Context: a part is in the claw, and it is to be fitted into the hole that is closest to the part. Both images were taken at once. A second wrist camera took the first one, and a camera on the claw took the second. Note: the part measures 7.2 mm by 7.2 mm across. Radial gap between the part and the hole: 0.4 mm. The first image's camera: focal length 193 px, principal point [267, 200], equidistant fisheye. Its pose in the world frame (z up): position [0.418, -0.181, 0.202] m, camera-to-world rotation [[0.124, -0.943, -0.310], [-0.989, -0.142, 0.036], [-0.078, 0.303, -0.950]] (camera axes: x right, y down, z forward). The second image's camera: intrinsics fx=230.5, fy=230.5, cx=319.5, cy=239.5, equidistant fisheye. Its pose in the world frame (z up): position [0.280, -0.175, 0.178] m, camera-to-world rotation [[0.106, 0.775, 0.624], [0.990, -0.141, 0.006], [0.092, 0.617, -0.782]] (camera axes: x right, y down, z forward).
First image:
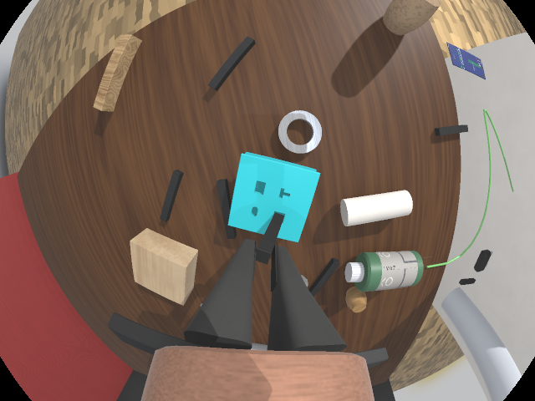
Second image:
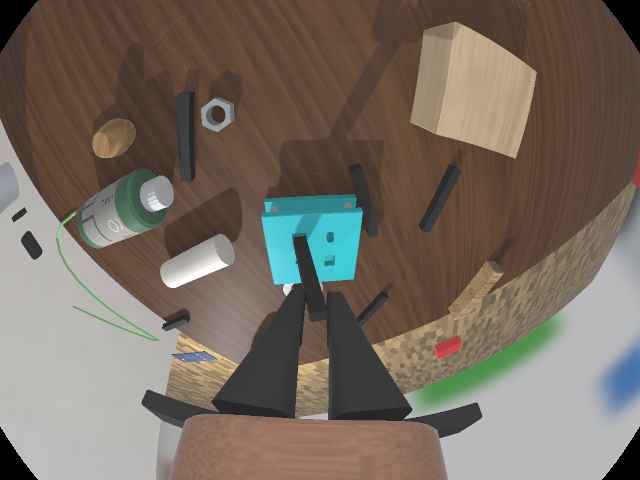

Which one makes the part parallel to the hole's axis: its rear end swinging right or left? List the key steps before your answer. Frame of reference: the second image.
Leading end at [299, 241]
50 mm back along its center line: [317, 311]
If it were straight, that would be at [302, 313]
The difference has a component of 14.6 px right
At about 2.34 px/mm, that's 14.6 / 2.34 = 6.2 mm
Its rear end leans asin(6.2 / 50) = 7° that way, so its leading end points left
=> Left
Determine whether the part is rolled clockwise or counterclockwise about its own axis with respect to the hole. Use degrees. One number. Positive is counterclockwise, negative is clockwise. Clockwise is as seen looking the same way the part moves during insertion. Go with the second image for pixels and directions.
-2
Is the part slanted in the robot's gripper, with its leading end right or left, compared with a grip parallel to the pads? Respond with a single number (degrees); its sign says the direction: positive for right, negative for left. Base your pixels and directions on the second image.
-14
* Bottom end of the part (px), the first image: [278, 218]
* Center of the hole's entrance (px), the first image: [278, 217]
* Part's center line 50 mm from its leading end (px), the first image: [263, 254]
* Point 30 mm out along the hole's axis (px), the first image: [277, 237]
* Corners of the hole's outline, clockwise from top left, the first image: [274, 211], [285, 214], [282, 223], [271, 221]
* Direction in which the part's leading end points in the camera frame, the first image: [0.20, -0.27, 0.94]
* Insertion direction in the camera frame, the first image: [0.08, -0.30, 0.95]
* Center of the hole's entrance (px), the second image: [299, 239]
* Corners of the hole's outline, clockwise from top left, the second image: [292, 234], [306, 233], [306, 243], [293, 244]
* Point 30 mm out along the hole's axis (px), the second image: [301, 276]
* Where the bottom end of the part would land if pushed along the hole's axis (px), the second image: [299, 239]
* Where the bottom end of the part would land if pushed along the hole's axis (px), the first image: [278, 217]
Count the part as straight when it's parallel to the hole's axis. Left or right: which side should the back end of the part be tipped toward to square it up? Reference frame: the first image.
Right
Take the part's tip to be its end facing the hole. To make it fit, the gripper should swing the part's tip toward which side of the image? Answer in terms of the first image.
Left
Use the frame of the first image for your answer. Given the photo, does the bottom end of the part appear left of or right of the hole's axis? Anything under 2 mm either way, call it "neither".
neither
